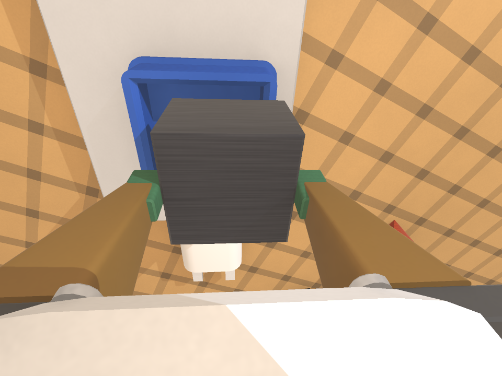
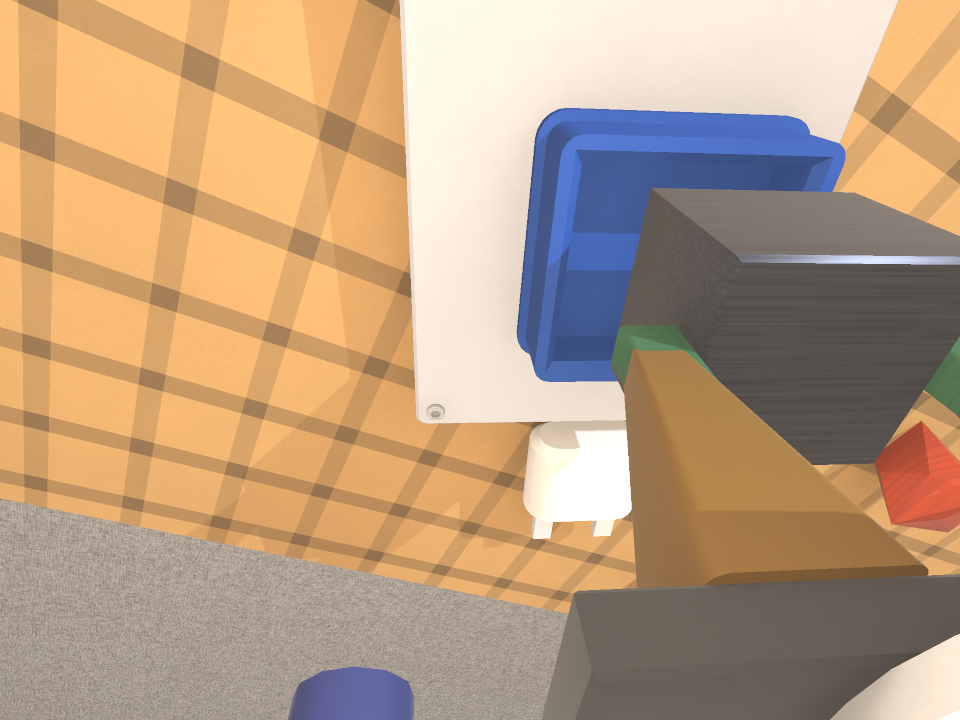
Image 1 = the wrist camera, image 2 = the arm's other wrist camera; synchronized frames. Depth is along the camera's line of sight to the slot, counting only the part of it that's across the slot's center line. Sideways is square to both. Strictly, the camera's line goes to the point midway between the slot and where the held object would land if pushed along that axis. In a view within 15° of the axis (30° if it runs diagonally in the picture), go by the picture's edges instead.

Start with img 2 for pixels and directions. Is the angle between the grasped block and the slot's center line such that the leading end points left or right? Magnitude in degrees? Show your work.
Leading end at x=719, y=285
30 mm back along its center line: x=807, y=368
If it were straight, that would be at x=807, y=368
The difference has a component of 0.0 px left
At about 7.01 px/mm, that's 0.0 / 7.01 = 0.0 mm
Its rear end leans asin(0.0 / 30) = 0° that way
Answer: 0 degrees

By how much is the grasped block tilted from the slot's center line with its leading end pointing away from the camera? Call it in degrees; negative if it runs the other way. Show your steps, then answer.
Leading end at x=719, y=285
30 mm back along its center line: x=807, y=368
If it were straight, that would be at x=807, y=368
The difference has a component of 0.0 px away from the camera
At about 4.41 px/mm, that's 0.0 / 4.41 = 0.0 mm
Its rear end leans asin(0.0 / 30) = 0° that way
Answer: 0

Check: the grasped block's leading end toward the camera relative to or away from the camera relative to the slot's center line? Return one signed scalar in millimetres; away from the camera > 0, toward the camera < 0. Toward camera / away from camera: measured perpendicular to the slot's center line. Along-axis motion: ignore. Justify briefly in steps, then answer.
Img 2: leading end at x=719, y=285, slot at x=673, y=277
Img 1: leading end at x=229, y=149, slot at x=204, y=144
Let g be the gap along the axis, d the offset away from img 2's camera, and s the offset to the right in img 2
s ≈ 5.1 mm
In img 2 it looks 7.5 mm out along the axis: 0.57 g + 0.82 d - 0.03 s = 7.5
In img 1 it looks 9.8 mm across the axis (right is positive): 0.9 d + 0.45 s = 9.8
Solving: g = 1.4 mm, d = 8.3 mm
Answer: +8.3

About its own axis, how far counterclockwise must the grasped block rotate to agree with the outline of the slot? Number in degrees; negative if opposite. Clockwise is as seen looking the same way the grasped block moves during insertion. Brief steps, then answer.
Across its leading end, its midline runs from x=694, y=360 to x=750, y=193
Matched to the slot, that would run from x=694, y=360 to x=750, y=193
So it's rolled about 0°
Answer: 0

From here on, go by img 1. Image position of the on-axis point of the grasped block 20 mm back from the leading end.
x=229, y=175

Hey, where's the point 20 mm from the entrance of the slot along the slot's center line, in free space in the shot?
x=200, y=170

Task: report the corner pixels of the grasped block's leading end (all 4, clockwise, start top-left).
x=175, y=99, x=281, y=102, x=272, y=188, x=185, y=188

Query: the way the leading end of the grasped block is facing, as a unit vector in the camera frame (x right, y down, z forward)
[-0.07, -0.56, 0.83]

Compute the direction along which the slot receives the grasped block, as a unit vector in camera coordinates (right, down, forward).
[-0.07, -0.56, 0.83]

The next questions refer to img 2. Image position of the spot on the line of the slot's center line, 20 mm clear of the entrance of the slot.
x=718, y=325

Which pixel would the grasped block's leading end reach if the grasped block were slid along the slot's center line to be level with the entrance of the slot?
x=716, y=282

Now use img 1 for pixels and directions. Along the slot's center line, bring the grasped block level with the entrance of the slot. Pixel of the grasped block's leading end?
x=229, y=147
